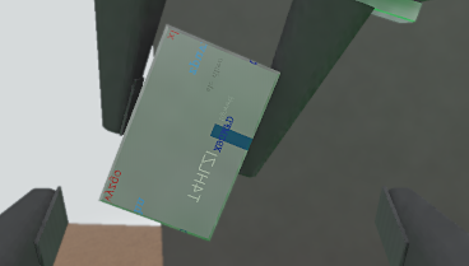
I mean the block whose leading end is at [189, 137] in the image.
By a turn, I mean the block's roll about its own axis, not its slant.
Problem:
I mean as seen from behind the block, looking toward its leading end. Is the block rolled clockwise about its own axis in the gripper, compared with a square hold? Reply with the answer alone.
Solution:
no
